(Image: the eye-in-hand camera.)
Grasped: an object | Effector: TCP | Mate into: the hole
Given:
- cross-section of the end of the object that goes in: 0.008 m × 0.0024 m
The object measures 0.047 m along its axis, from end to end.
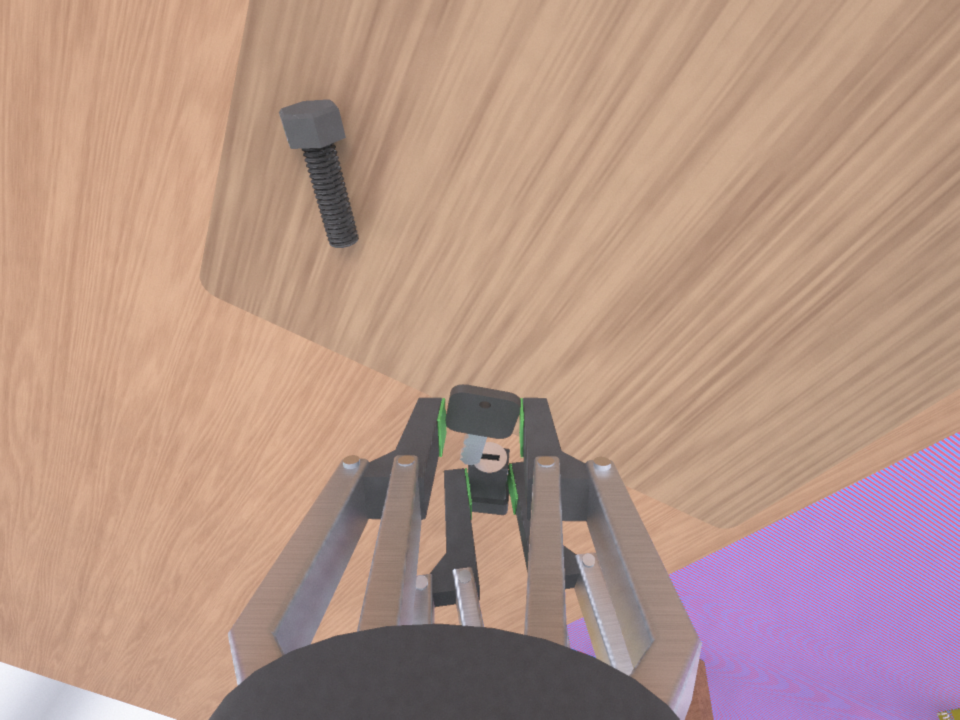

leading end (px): (468, 462)
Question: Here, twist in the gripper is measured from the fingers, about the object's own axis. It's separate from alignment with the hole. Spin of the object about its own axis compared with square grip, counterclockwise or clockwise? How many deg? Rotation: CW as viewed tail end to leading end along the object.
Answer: 5° clockwise
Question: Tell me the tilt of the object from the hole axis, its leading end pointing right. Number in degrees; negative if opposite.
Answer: -8
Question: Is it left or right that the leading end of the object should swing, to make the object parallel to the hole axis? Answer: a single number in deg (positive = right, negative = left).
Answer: 8
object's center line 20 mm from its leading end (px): (476, 435)
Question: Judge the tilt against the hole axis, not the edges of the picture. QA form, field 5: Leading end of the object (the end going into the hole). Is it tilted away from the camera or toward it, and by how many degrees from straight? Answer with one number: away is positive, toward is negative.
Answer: 3°
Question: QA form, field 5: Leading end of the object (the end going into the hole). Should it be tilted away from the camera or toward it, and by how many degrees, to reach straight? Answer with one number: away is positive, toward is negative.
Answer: -3°
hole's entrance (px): (489, 456)
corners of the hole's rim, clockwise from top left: (479, 452), (500, 455), (499, 461), (478, 458)
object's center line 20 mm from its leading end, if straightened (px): (468, 432)
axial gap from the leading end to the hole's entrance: 0.4 mm
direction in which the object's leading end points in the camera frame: [-0.16, 0.64, 0.75]
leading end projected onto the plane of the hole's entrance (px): (468, 462)
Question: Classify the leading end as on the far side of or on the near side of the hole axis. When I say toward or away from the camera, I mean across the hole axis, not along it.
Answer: near side
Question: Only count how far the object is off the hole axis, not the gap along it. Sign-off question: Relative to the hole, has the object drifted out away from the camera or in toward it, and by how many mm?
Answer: In toward the camera, 2.7 mm
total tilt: 8°
